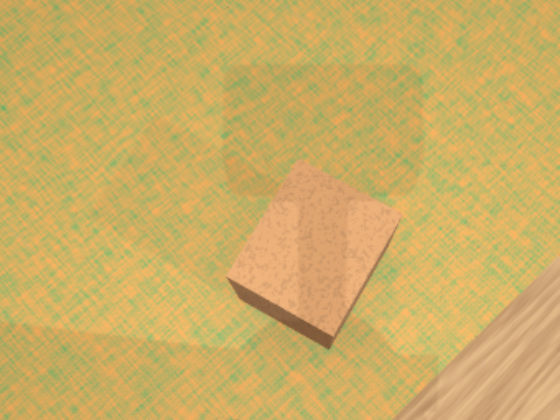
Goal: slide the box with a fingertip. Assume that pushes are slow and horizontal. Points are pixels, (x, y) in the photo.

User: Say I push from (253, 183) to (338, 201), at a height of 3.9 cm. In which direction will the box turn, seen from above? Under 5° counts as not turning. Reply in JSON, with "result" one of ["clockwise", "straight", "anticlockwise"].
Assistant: {"result": "clockwise"}

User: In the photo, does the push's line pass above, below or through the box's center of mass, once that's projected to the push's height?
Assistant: Above it

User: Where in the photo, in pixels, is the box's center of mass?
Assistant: (314, 260)
